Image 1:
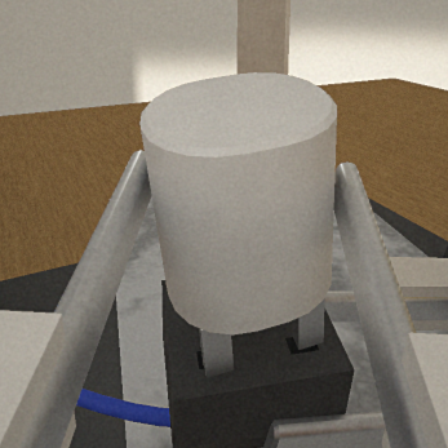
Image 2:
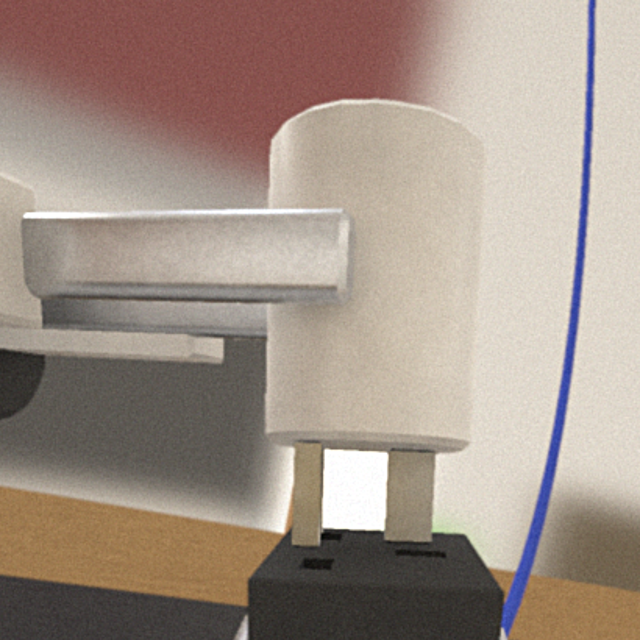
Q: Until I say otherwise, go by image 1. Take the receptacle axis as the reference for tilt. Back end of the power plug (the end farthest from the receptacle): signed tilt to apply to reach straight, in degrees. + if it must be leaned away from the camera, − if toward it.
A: 2°
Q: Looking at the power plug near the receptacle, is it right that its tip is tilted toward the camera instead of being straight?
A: No
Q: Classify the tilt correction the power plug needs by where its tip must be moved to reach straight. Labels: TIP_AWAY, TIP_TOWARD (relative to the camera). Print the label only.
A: TIP_TOWARD
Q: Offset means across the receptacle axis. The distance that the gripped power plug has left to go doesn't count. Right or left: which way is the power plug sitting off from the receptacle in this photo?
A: right
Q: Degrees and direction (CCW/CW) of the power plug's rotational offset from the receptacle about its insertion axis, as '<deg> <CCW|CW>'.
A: 4 CCW
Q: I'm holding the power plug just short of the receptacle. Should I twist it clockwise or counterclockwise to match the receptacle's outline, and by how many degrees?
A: Clockwise, 4 degrees.
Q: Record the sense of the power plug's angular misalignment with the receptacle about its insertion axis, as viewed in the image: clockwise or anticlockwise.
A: anticlockwise
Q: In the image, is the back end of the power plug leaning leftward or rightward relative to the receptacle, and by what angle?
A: Leftward, 6°
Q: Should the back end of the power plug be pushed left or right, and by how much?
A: Right, 6°
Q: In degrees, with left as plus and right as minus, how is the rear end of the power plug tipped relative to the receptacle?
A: +6°
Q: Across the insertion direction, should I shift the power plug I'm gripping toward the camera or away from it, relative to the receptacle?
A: I should shift it away from the camera.
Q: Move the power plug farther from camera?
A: Yes
